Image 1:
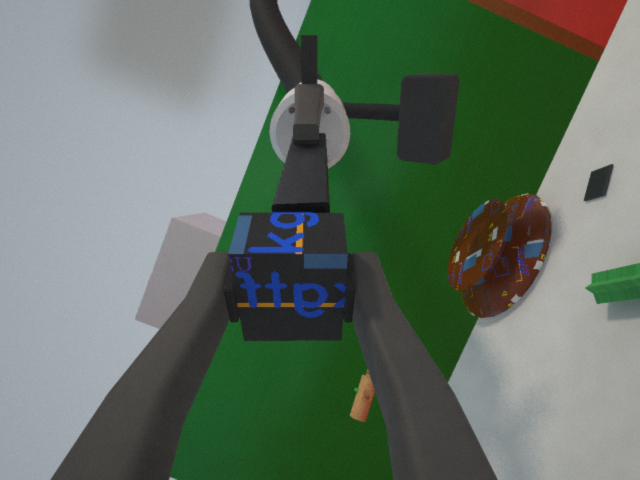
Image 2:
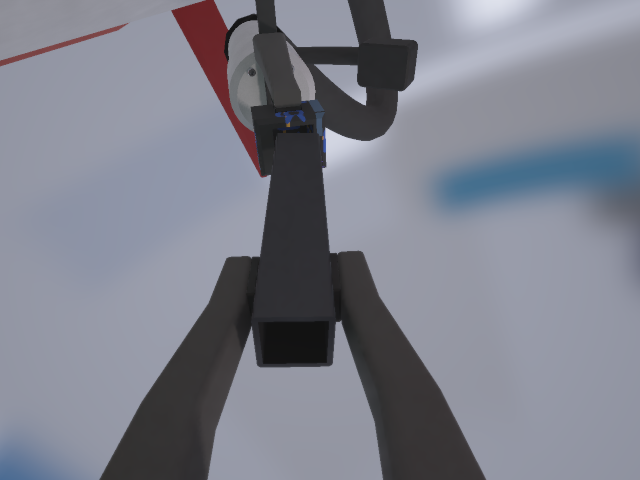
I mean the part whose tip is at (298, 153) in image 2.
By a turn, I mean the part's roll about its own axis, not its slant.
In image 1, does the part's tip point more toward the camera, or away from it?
Toward

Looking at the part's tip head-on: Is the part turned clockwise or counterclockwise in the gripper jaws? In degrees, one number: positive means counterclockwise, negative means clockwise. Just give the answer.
3
